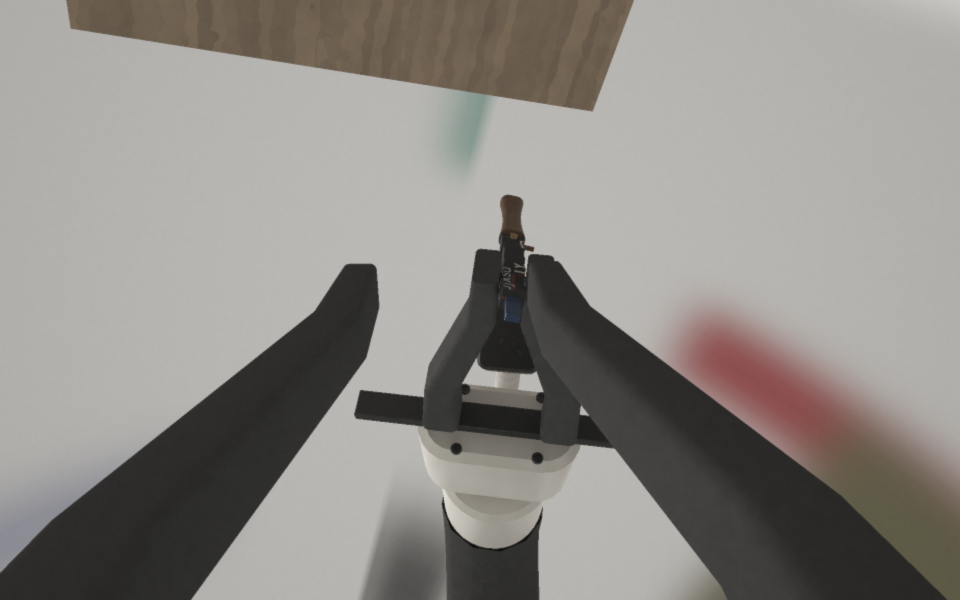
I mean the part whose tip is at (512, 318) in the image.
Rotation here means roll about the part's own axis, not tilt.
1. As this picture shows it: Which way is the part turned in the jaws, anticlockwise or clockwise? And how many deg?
Clockwise, 8°
